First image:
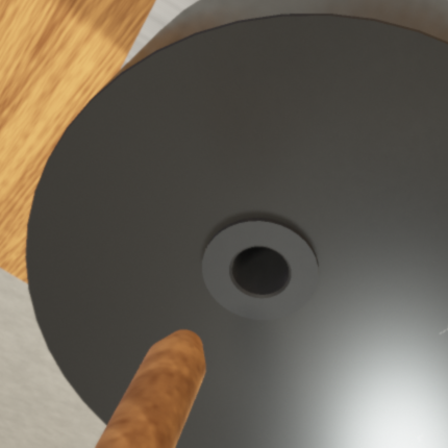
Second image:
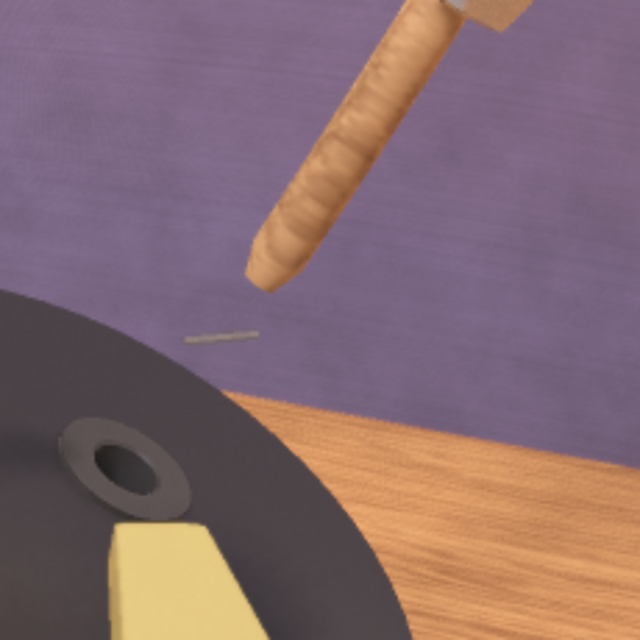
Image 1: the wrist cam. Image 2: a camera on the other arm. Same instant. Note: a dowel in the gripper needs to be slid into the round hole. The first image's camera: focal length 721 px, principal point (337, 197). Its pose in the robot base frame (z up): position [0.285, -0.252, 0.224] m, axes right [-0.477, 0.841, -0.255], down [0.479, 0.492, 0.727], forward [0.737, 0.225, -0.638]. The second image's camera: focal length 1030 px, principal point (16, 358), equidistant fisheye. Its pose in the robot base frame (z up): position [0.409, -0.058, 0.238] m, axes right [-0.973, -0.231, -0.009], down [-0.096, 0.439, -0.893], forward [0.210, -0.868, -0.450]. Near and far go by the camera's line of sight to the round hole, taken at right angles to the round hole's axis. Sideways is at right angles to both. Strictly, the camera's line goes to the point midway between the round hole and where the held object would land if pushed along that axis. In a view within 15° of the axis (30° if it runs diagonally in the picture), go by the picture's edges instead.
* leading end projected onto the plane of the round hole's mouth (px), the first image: (222, 234)
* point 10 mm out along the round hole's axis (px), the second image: (153, 428)
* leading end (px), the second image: (259, 282)
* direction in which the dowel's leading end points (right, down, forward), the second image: [-0.47, 0.78, 0.42]
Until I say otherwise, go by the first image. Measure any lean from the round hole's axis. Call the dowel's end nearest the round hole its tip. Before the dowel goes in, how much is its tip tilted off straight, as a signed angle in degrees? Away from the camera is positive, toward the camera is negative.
+4°
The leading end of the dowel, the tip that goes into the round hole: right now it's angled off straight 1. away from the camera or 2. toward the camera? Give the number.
1
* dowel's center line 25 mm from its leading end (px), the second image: (335, 168)
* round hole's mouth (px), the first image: (260, 272)
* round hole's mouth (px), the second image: (127, 467)
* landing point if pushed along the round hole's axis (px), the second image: (154, 443)
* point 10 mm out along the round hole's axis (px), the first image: (254, 296)
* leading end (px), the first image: (185, 344)
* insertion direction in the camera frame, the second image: [-0.41, 0.76, 0.50]
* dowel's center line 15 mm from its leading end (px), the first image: (160, 396)
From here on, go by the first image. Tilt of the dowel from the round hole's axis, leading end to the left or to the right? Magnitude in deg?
right, 4°
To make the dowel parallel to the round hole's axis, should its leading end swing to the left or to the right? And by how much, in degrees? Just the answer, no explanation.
left, 4°
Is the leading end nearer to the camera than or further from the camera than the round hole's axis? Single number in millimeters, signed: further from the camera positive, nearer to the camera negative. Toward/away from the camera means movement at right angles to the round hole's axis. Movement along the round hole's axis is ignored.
-7
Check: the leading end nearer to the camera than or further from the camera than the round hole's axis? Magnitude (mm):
nearer, 7 mm
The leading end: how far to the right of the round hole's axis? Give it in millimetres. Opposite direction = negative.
-11
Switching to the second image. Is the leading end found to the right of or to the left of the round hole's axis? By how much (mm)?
right, 2 mm
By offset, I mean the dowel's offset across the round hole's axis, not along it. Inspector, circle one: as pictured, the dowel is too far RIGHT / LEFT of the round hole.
Right
